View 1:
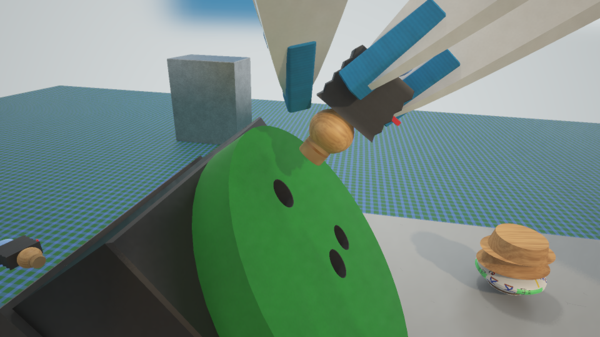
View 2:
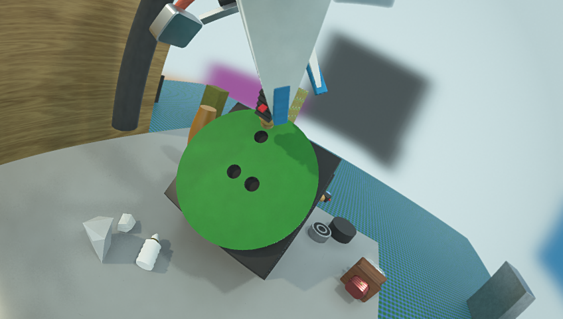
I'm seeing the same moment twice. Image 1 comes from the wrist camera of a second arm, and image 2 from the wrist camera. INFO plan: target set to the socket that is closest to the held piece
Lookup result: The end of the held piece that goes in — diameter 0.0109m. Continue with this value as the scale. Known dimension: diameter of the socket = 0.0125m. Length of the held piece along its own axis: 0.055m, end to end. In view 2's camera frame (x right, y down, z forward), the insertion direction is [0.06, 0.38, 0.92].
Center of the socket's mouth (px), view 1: (283, 193)
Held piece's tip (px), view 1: (309, 156)
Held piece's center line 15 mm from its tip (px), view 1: (334, 127)
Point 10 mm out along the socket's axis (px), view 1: (303, 181)
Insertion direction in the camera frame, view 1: [-0.79, 0.49, 0.38]
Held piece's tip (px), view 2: (266, 124)
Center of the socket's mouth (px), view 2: (260, 136)
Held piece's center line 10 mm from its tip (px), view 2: (269, 116)
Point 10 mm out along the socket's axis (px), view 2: (259, 131)
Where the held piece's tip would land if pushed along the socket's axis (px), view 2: (269, 133)
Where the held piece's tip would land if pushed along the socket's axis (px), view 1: (277, 176)
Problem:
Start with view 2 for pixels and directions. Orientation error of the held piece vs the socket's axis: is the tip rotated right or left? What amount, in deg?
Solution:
19° left
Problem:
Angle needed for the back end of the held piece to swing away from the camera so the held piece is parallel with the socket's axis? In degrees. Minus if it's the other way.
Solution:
-1
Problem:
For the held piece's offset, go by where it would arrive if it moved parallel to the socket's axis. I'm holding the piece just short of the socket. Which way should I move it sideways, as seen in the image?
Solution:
Left.
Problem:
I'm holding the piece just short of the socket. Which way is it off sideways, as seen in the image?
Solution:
Right.
